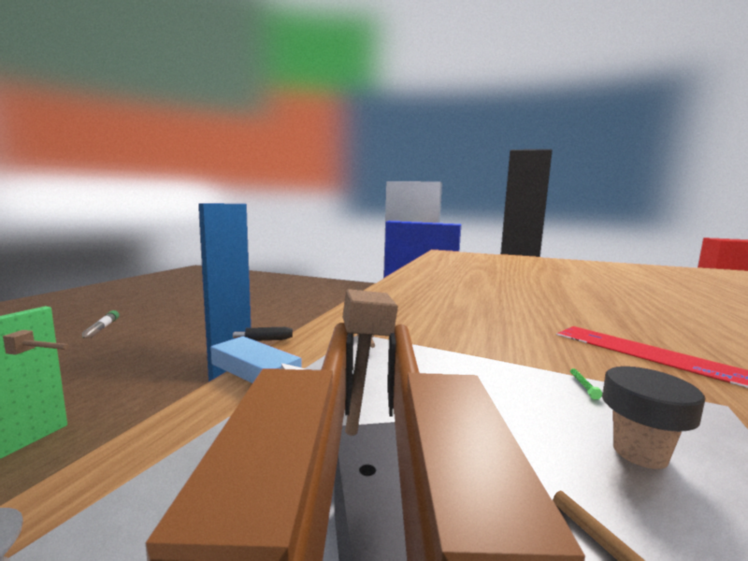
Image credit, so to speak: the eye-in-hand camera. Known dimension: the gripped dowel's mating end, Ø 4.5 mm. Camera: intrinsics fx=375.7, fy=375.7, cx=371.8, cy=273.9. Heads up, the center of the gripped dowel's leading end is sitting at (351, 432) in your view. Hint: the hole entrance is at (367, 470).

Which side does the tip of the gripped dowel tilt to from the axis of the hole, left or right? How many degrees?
Left, 6.6 degrees

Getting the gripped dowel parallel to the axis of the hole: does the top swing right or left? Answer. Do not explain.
Left

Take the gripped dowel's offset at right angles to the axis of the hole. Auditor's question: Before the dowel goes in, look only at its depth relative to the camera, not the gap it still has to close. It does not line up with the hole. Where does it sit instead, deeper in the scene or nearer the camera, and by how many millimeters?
Deeper in the scene, 6.9 mm

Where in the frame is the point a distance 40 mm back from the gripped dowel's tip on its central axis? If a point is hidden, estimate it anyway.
(367, 324)

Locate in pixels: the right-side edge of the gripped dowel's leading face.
(357, 432)

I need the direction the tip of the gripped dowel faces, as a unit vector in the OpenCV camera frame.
[-0.14, 0.97, 0.18]

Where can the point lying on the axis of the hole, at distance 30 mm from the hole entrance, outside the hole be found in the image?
(369, 388)

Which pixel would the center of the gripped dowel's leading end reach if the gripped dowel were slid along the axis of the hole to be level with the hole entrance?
(350, 456)
